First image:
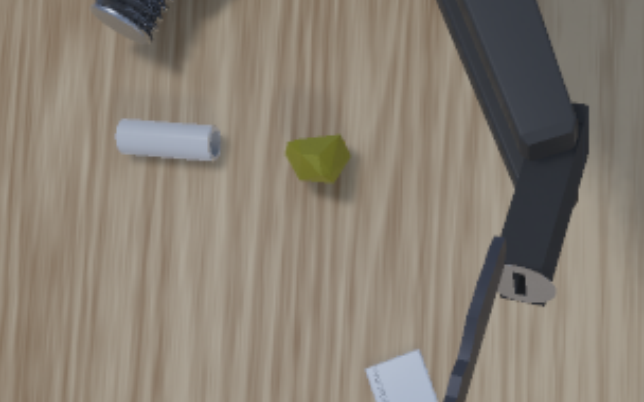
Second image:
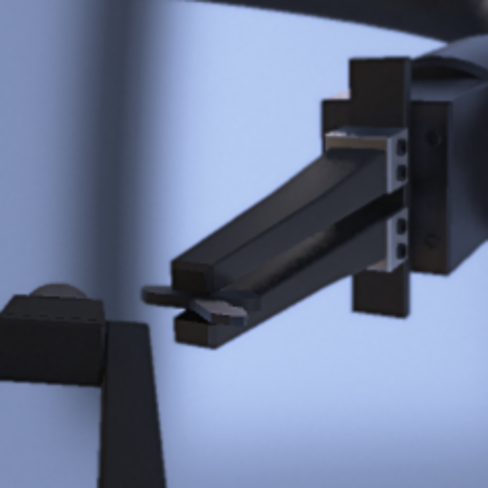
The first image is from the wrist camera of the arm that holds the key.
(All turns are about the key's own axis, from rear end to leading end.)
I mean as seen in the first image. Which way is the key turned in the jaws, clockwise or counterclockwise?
counterclockwise
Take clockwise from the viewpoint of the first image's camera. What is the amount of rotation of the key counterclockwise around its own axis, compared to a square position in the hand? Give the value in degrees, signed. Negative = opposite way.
+8
